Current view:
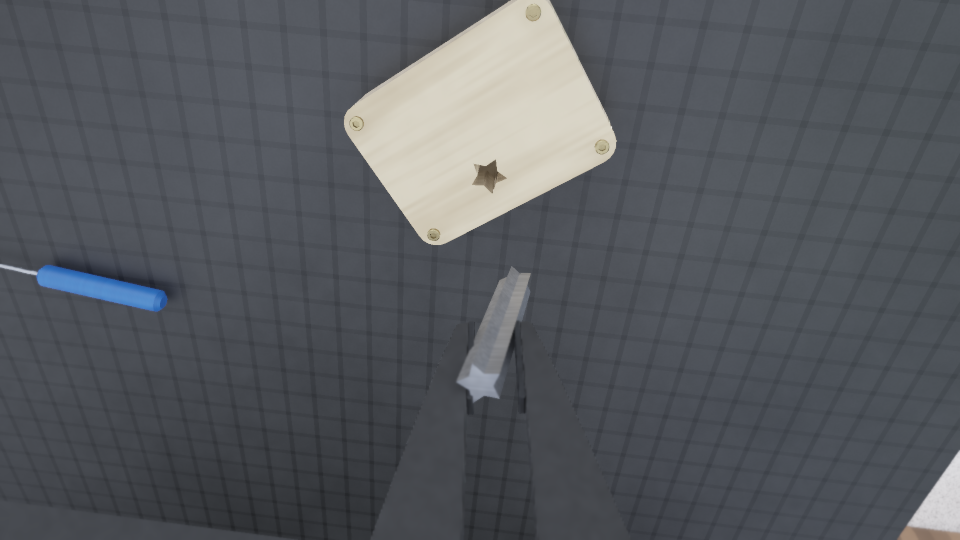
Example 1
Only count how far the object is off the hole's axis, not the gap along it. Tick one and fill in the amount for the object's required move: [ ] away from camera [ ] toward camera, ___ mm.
Toward camera, 22 mm
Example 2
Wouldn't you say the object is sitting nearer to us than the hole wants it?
No
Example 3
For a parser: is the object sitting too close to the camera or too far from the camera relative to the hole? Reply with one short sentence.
It is too far from the camera.
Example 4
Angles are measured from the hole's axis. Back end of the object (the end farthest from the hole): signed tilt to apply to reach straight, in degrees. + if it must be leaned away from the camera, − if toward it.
6°
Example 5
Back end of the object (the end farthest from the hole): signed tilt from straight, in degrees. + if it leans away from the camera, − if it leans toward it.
-6°
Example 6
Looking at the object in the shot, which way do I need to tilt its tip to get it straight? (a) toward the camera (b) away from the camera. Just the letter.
a
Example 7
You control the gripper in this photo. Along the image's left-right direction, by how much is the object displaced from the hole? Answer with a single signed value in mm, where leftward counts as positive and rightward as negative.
-14 mm
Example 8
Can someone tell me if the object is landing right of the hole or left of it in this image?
It's landing right of it.
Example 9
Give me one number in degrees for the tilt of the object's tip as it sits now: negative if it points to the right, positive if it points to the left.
-7°
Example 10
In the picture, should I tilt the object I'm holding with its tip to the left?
Yes
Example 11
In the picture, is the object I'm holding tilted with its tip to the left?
No
